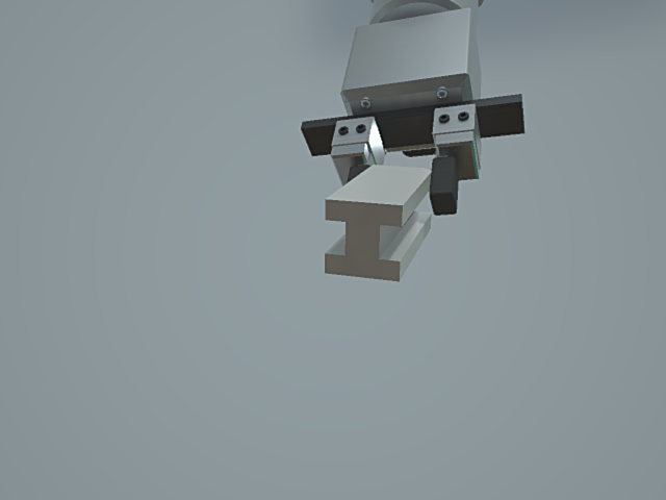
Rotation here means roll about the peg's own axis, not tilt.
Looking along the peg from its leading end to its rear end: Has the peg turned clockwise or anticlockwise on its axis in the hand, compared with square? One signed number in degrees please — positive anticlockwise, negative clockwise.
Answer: -9
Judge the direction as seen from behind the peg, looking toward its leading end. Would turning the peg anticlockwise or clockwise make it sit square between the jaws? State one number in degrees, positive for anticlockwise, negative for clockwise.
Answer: -9
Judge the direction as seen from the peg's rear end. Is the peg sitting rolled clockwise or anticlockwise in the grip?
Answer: Anticlockwise
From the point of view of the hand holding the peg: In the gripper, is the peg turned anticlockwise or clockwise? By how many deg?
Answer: Anticlockwise, 9 deg
